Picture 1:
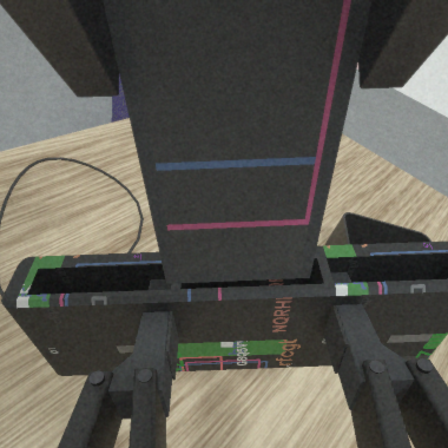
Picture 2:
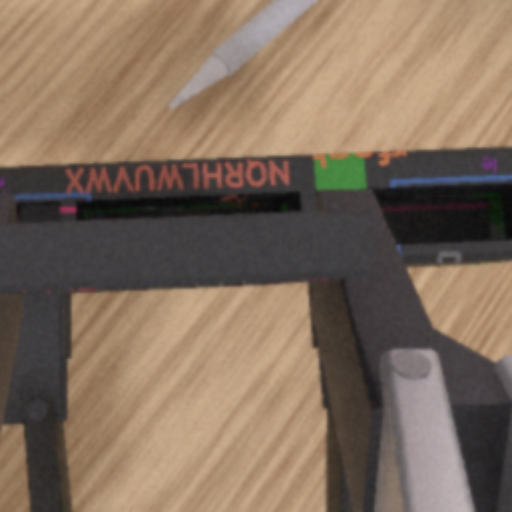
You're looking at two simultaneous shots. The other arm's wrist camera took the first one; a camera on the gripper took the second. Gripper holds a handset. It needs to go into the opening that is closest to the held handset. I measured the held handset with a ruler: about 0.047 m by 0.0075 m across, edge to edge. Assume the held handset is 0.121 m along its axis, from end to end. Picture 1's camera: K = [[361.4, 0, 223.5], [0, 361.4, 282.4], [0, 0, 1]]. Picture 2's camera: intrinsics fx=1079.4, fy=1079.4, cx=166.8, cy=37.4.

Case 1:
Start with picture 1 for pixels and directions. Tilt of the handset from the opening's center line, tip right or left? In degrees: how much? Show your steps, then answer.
Tip at (237, 274)
50 mm back along its center line: (237, 128)
If it were straight, that would be at (238, 127)
The difference has a component of 1.1 px left
At about 4.3 px/mm, that's 1.1 / 4.3 = 0.3 mm
Its back end leans asin(0.3 / 50) = 0° that way
Final answer: 0 deg

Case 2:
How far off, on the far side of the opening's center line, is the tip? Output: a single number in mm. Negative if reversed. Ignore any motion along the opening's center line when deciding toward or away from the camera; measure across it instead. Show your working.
Tip at (237, 274), opening at (251, 273)
Gap along the axis ≈ 11.6 mm
Pushed straight in, it lands at (237, 295)
Its miss has a component of 23.1 px toward the camera
Scale that way ≈ 2.03 px/mm
Offset = 23.1 / 2.03 = 11.4 mm
Final answer: -11.4

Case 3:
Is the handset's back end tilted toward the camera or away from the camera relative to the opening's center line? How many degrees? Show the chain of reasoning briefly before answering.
If it were straight, the handset would be seen about 43° from end-on
It's seen about 43° from end-on
Its back end leans 43 - 43 = 0°
Final answer: 0 deg

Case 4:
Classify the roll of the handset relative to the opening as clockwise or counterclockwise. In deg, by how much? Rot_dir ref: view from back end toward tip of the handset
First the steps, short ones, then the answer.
Across its tip, its midline runs from (169, 276) to (305, 271)
Matched to the opening, that would run from (169, 276) to (305, 271)
So it's rolled about 0°
Final answer: 0 deg

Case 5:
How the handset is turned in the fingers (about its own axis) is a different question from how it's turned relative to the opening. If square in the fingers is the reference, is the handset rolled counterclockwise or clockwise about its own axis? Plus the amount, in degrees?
Counterclockwise, 2 deg
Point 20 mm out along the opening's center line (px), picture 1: (253, 232)
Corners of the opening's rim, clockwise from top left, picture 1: (182, 263), (317, 258), (324, 283), (180, 289)
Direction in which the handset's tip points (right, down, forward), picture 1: [0.03, 0.66, 0.75]
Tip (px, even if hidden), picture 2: (166, 272)
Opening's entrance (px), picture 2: (189, 224)
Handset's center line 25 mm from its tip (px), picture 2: (166, 269)
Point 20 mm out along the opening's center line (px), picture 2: (191, 218)
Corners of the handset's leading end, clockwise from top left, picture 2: (63, 262), (269, 254), (270, 281), (63, 290)
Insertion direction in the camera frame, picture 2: [-0.01, 0.23, 0.97]
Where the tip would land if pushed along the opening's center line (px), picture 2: (166, 273)
